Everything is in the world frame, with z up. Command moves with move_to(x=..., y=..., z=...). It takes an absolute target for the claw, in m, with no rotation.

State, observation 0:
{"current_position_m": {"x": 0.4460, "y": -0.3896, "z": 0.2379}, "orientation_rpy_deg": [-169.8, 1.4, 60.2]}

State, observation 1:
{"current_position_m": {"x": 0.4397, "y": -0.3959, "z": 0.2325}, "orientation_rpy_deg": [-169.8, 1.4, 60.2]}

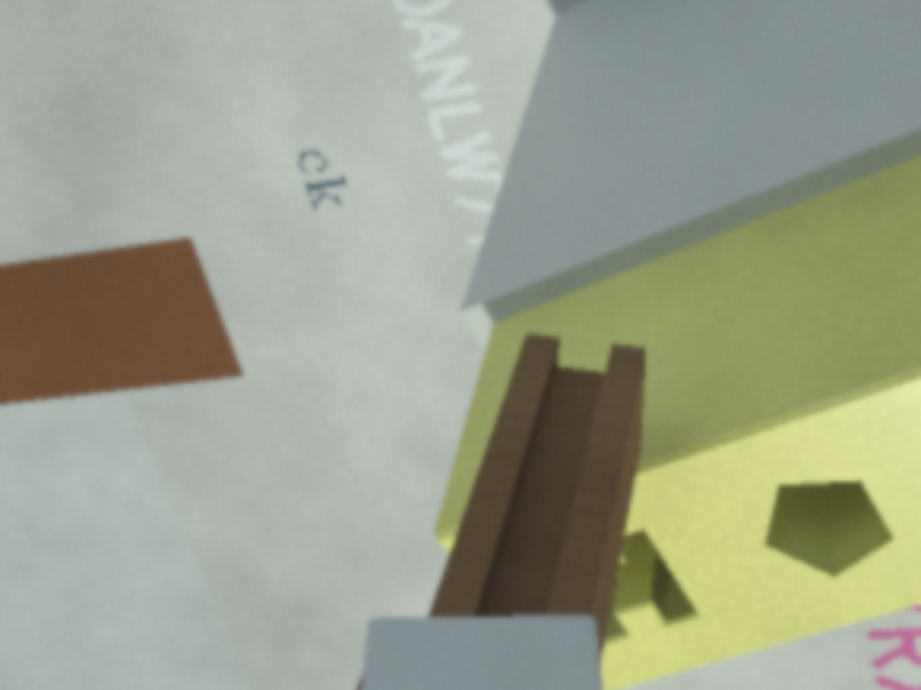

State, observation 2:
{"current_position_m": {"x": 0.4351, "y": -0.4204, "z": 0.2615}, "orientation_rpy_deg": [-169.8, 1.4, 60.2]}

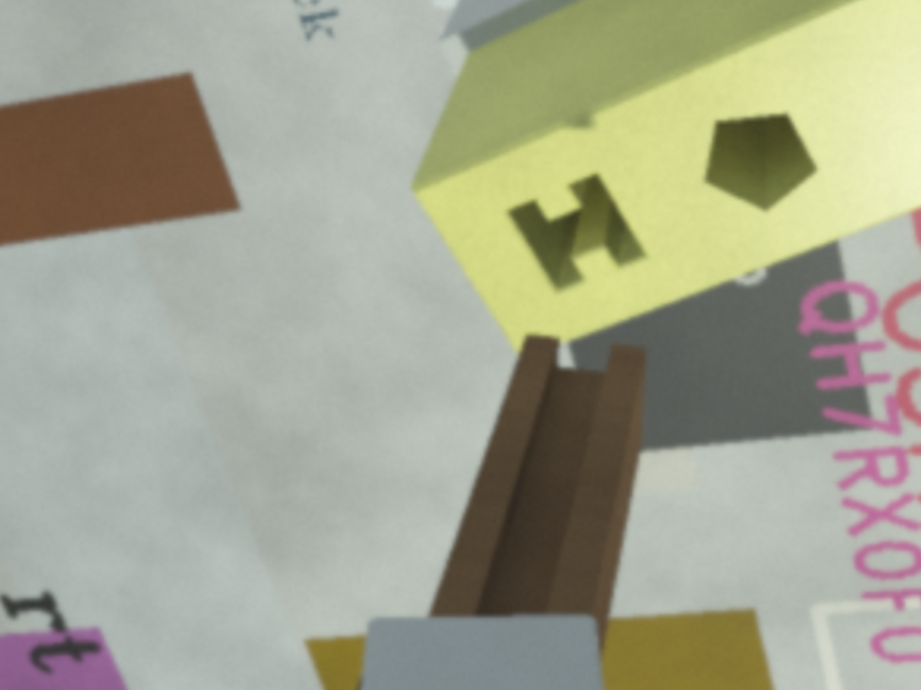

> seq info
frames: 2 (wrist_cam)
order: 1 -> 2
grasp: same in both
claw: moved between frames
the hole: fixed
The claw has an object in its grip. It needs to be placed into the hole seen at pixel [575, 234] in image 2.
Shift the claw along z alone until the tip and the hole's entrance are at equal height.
move_to(x=0.4351, y=-0.4204, z=0.2306)
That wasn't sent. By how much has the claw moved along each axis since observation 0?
{"x": -0.0109, "y": -0.0308, "z": 0.0236}
